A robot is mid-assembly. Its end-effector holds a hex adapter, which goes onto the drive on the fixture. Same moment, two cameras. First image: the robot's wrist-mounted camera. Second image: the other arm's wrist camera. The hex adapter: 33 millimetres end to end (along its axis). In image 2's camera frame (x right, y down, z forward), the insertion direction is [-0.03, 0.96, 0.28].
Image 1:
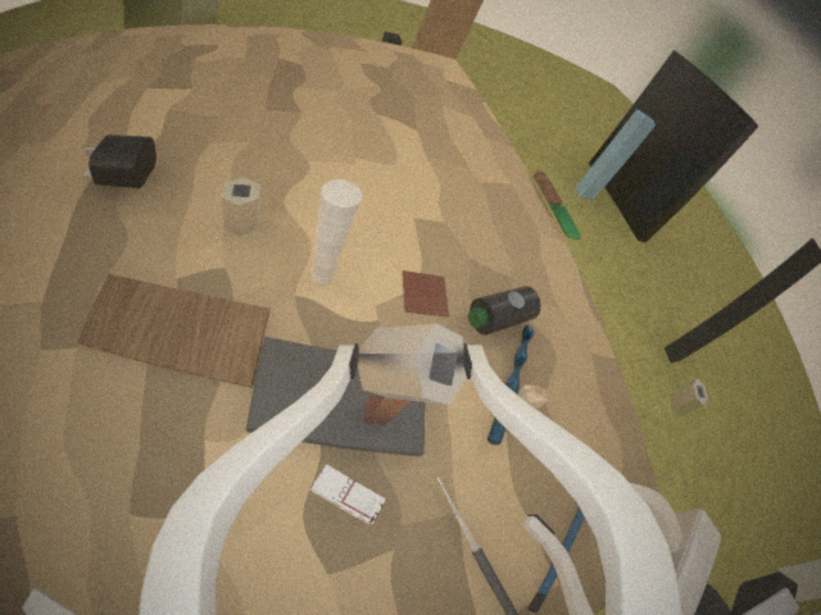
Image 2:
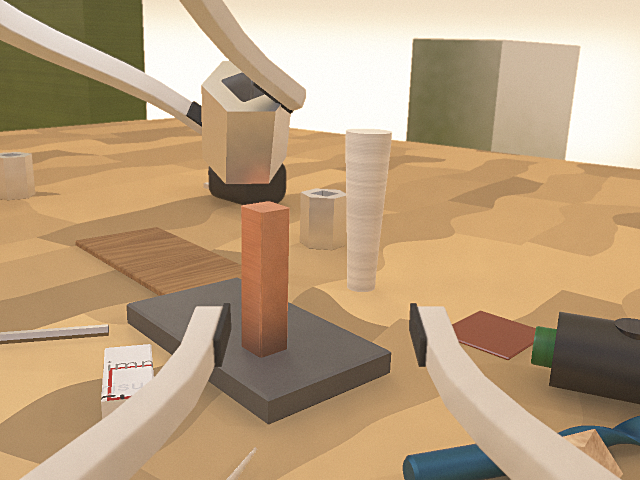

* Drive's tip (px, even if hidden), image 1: [403, 382]
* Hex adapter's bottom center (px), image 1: [383, 363]
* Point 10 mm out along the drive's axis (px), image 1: [410, 374]
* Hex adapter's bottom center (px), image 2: [244, 158]
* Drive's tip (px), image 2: [265, 206]
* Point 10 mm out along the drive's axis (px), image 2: [265, 178]
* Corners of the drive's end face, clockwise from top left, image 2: [240, 205], [269, 201], [290, 208], [261, 212]
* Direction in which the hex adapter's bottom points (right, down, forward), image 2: [-0.12, 0.63, 0.76]
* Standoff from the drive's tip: 15 mm
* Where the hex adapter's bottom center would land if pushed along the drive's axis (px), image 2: [244, 199]
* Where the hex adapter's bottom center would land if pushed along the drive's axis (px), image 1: [374, 376]
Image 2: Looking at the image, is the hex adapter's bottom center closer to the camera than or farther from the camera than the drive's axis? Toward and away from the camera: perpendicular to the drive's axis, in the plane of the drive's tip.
Farther
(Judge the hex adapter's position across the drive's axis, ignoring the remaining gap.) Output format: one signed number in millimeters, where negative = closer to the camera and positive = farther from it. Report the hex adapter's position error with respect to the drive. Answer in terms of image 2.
11
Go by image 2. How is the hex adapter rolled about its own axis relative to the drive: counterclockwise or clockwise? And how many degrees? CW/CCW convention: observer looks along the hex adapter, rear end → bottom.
0.0°
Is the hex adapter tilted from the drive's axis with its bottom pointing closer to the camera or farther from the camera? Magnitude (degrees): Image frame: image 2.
34.2° farther
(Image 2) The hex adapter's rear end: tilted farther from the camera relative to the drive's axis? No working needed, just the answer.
No
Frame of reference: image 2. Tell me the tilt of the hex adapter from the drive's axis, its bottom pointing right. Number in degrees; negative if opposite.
-2.6
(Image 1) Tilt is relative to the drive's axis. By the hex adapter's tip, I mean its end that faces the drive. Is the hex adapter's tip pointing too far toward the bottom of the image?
No
